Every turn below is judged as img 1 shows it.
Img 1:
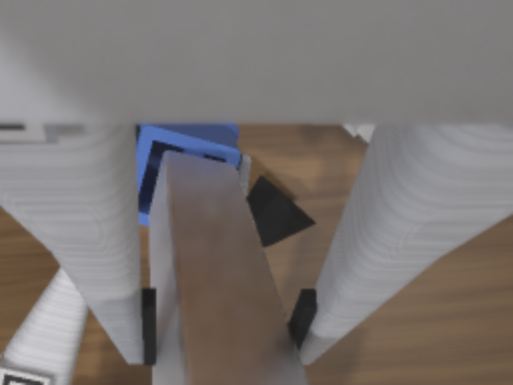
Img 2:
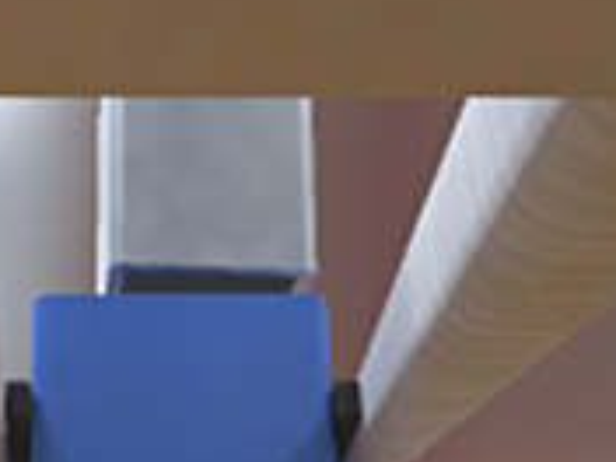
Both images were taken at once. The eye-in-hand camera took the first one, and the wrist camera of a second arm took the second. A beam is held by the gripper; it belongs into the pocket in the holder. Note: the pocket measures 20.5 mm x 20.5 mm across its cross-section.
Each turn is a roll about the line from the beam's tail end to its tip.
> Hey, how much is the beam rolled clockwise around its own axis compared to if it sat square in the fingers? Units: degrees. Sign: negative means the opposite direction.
13
